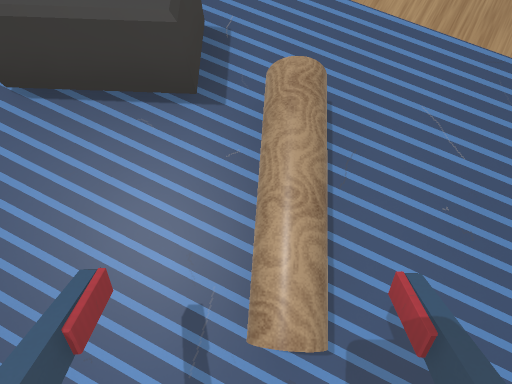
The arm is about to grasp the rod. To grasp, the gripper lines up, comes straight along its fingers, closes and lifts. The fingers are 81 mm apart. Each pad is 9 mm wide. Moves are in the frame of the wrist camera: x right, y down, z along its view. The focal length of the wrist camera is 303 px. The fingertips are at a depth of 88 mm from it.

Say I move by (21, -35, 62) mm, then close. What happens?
It's held firmly, and lifts cleanly.

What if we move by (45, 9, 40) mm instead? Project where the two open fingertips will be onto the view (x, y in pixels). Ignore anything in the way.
(263, 273) and (455, 275)

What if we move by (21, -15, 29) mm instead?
(200, 218) and (410, 220)

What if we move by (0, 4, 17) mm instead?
(134, 275) and (369, 278)

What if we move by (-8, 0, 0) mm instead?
(83, 278) and (363, 281)

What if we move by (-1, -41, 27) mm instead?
(143, 148) and (358, 151)

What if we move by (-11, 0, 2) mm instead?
(77, 276) and (351, 279)
